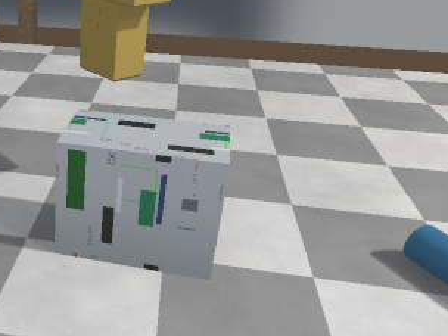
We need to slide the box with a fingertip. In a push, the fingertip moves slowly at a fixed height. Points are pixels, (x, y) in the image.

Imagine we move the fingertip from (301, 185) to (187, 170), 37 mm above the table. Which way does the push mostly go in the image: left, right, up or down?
left

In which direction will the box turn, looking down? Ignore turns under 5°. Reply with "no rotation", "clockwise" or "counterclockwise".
no rotation
